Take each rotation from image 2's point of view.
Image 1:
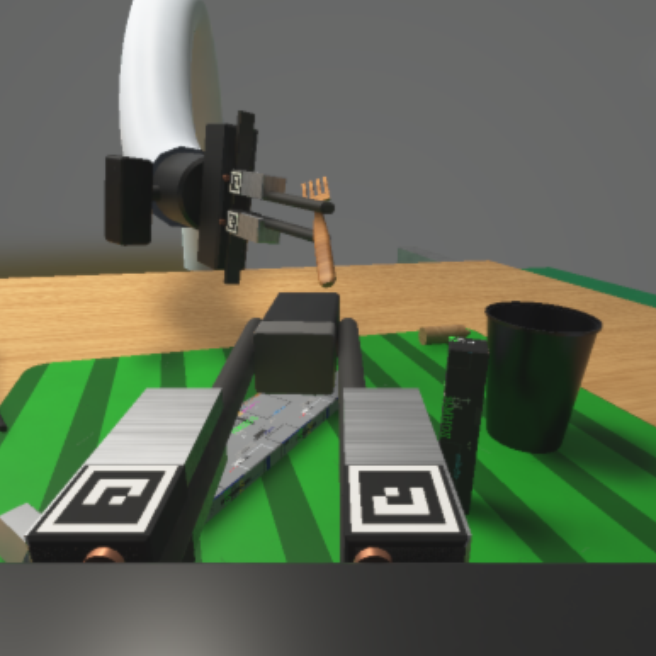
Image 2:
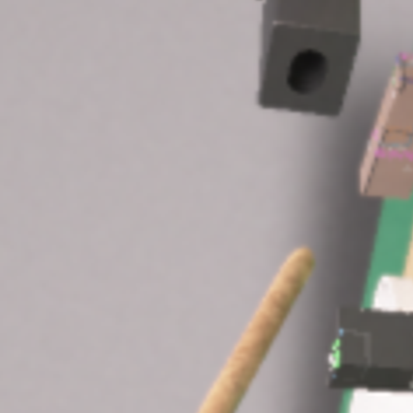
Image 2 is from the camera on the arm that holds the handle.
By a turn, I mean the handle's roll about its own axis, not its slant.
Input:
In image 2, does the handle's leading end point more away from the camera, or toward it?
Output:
Away
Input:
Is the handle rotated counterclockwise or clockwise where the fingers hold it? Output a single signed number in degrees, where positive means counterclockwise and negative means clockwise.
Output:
-27
